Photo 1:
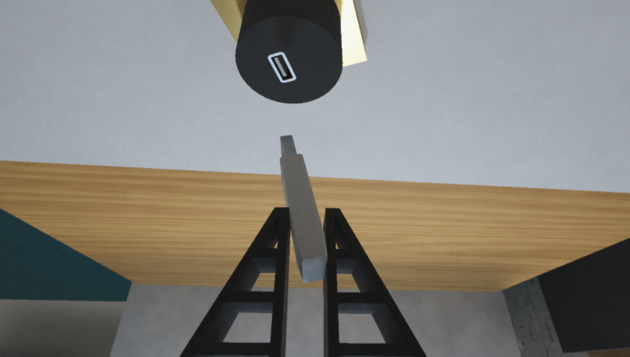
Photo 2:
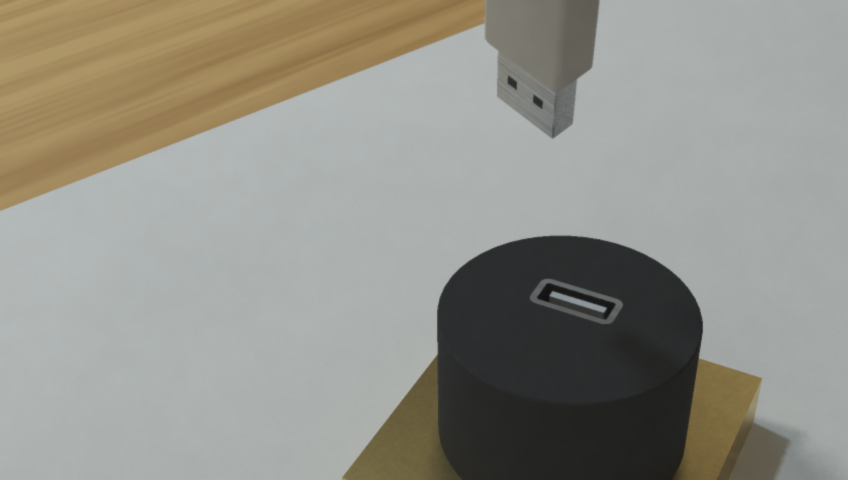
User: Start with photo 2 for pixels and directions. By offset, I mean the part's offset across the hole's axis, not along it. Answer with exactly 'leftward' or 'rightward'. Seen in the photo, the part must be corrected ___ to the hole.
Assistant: rightward
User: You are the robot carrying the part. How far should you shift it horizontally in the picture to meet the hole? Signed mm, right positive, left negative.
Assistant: +8 mm
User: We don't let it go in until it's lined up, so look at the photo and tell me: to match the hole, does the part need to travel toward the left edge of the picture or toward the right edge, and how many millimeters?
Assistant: Toward the right edge, 8 mm
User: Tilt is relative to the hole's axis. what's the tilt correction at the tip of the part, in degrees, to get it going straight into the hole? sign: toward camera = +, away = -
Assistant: +17°
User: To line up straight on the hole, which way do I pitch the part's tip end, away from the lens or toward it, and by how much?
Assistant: Toward the lens, 17°
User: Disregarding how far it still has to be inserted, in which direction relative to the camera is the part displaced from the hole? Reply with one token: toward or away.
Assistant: away
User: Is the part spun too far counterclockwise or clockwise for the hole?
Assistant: Clockwise
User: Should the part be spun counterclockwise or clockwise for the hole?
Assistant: Counterclockwise
